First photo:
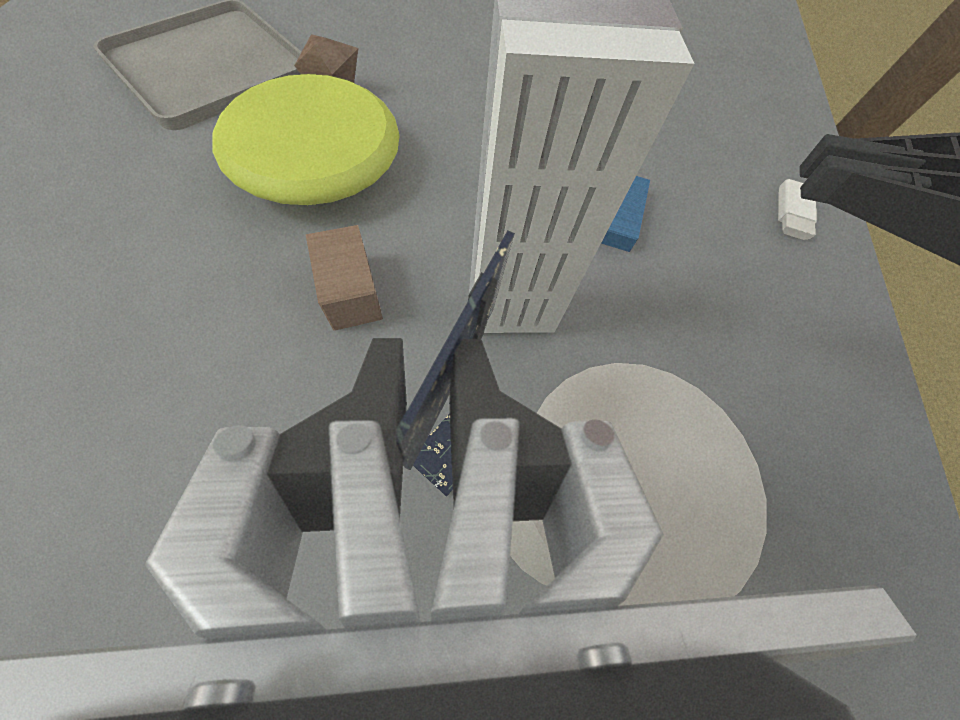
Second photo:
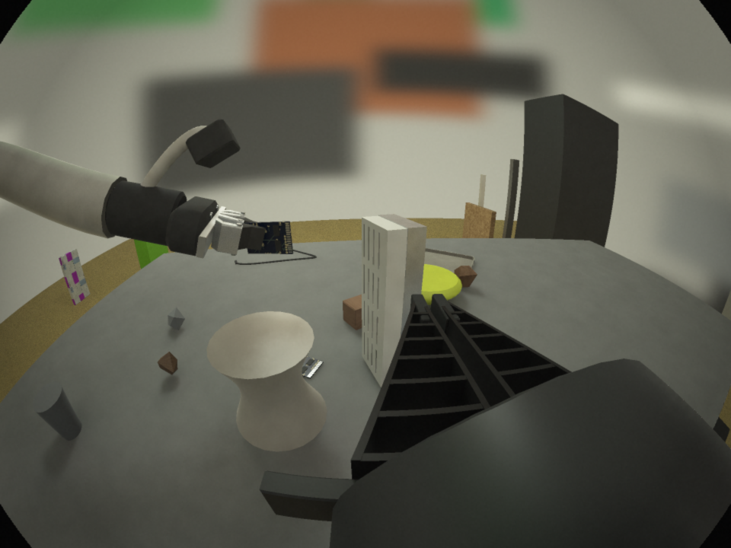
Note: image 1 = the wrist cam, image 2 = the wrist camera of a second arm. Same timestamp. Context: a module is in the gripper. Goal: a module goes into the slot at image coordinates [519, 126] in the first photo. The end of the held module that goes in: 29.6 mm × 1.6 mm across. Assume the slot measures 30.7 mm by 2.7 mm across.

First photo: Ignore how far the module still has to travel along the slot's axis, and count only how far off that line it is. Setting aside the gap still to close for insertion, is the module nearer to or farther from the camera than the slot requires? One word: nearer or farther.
nearer
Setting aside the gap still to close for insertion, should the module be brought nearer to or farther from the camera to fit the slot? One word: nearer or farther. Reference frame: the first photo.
farther
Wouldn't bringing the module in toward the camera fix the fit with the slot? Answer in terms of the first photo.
No
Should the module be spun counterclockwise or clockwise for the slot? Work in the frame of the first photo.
Counterclockwise
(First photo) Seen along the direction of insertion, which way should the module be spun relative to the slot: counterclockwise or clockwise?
It should be spun counterclockwise.
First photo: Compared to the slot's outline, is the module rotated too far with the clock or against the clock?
with
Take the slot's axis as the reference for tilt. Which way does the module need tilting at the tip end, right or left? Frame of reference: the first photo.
Left
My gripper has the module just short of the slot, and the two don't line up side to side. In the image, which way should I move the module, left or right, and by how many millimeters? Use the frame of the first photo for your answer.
Right, 10 mm
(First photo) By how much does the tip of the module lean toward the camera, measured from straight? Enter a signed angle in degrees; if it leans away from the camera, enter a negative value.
-6°
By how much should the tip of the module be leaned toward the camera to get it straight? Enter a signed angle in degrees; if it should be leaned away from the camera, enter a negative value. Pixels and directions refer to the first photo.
6°
